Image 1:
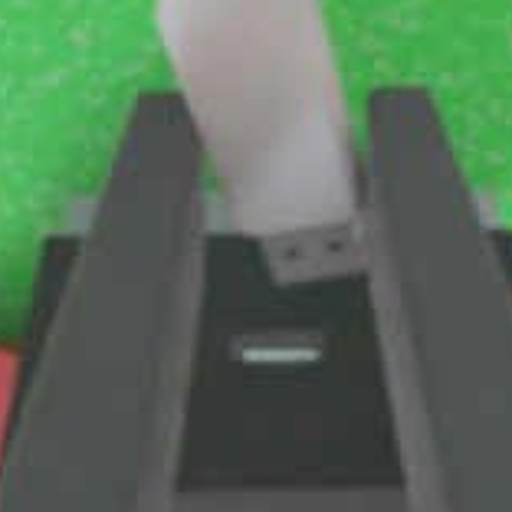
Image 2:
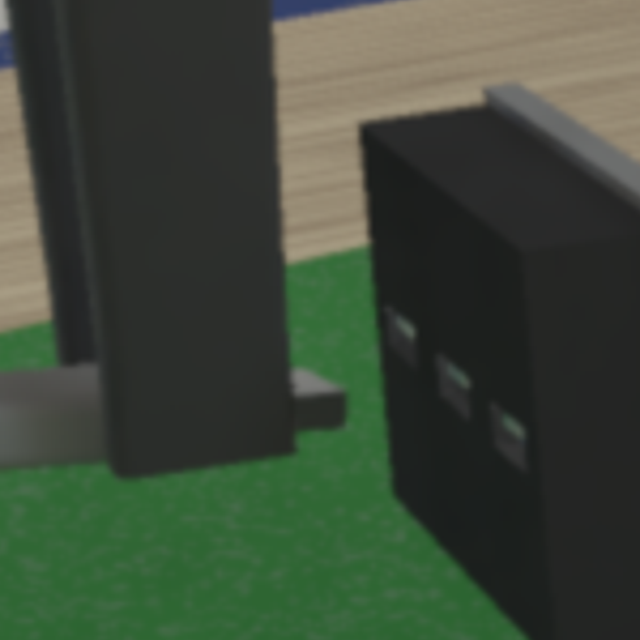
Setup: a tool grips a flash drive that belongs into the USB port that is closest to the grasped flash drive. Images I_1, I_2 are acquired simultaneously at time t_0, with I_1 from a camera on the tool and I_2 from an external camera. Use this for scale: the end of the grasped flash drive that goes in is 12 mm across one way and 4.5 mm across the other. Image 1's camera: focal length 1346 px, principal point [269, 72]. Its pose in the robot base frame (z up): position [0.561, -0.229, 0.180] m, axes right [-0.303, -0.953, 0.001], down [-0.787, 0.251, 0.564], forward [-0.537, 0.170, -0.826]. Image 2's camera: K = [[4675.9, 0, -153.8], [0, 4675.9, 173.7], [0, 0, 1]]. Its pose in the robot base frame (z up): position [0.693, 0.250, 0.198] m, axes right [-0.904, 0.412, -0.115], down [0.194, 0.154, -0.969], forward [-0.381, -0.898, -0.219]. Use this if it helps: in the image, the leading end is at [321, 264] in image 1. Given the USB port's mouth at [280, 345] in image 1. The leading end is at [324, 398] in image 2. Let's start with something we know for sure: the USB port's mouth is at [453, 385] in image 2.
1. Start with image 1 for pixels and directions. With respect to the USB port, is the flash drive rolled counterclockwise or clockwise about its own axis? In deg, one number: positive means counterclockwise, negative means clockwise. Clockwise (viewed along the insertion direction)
0
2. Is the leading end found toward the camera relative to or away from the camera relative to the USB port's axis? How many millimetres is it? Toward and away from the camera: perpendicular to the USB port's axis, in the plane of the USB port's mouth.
Away, 0.9 mm
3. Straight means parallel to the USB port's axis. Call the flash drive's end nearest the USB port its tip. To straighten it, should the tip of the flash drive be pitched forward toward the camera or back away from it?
The tip should be pitched forward toward the camera.
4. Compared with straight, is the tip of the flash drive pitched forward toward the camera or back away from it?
The tip is pitched back away from the camera.
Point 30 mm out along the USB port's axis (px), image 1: [276, 169]
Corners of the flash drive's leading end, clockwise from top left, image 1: [275, 258], [366, 243], [368, 271], [276, 286]
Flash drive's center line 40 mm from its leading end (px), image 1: [246, 35]
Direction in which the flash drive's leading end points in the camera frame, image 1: [0.23, 0.72, 0.66]
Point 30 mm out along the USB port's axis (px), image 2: [192, 425]
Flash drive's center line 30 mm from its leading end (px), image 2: [80, 414]
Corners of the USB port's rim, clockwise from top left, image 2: [436, 350], [466, 377], [469, 420], [440, 393]
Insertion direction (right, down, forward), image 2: [0.98, -0.14, 0.11]
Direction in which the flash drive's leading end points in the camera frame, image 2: [0.94, -0.05, 0.34]
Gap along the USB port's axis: 13.6 mm
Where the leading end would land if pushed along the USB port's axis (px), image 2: [440, 380]
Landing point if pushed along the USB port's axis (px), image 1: [321, 340]
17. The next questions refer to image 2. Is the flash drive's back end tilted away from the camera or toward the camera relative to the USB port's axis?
Toward
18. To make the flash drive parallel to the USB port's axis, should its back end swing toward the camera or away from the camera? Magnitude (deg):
Away, 14°
